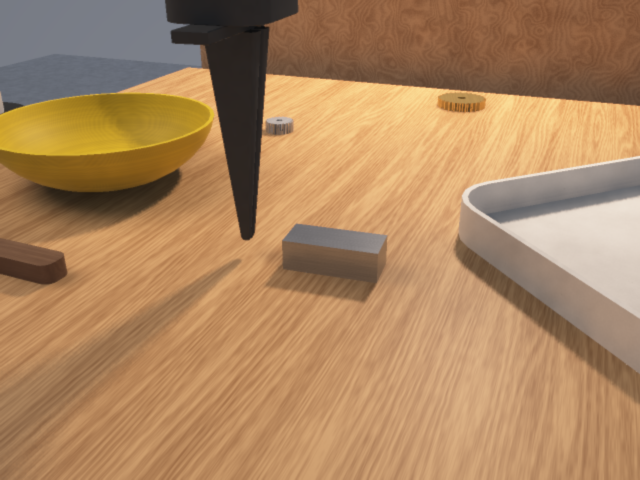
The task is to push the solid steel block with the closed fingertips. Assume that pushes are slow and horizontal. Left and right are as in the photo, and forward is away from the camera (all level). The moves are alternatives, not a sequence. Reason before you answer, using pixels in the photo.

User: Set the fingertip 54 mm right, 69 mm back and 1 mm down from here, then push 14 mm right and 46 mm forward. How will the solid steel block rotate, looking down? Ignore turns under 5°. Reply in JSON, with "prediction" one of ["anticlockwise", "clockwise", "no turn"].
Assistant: Center of mass: [335, 252]
Path: [342, 299] to [364, 256]
Looking along the push, its line passes 18 mm right of the center of mass.
Pushing on the right turns it counterclockwise.
Answer: {"prediction": "anticlockwise"}

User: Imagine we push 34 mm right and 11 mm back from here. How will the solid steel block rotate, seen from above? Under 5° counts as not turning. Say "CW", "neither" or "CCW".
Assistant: Center of mass: [335, 252]
Path: [248, 237] to [305, 245]
The line of the push goes through the center of mass.
That leaves almost no lever to turn it.
Answer: neither

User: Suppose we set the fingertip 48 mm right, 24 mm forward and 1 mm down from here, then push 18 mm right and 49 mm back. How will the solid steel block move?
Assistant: Center of mass: [335, 252]
Path: [328, 221] to [361, 257]
Looking along the push, its line passes 11 mm left of the center of mass.
Pushing on the left turns it clockwise.
Answer: It slides, and turns clockwise by about 35° (seen from above).

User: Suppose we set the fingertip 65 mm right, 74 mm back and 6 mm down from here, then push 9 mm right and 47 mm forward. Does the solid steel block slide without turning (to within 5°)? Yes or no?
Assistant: Center of mass: [335, 252]
Path: [364, 313] to [376, 268]
Looking along the push, its line passes 25 mm right of the center of mass.
Pushing on the right turns it counterclockwise.
Answer: No

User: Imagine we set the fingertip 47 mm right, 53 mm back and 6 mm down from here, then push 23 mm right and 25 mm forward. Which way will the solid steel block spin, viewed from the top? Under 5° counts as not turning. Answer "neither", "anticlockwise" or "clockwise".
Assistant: Center of mass: [335, 252]
Path: [327, 291] to [368, 268]
Looking along the push, its line passes 22 mm right of the center of mass.
Pushing on the right turns it counterclockwise.
Answer: anticlockwise

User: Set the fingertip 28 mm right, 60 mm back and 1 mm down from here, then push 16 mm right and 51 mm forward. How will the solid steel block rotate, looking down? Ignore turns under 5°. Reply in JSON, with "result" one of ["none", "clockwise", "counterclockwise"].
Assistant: Center of mass: [335, 252]
Path: [291, 290] to [321, 245]
Looking along the push, its line passes 10 mm left of the center of mass.
Pushing on the left turns it clockwise.
Answer: {"result": "clockwise"}

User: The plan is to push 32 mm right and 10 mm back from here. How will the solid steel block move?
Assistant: Center of mass: [335, 252]
Path: [248, 237] to [301, 244]
The line of the push goes through the center of mass.
That leaves almost no lever to turn it.
Answer: It slides along with almost no turn.

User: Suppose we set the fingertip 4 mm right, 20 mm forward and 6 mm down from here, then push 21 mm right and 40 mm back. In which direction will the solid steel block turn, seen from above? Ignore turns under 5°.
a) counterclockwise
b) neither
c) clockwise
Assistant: Center of mass: [335, 252]
Path: [258, 231] to [289, 260]
Looking along the push, its line passes 24 mm right of the center of mass.
Pushing on the right turns it counterclockwise.
Answer: a
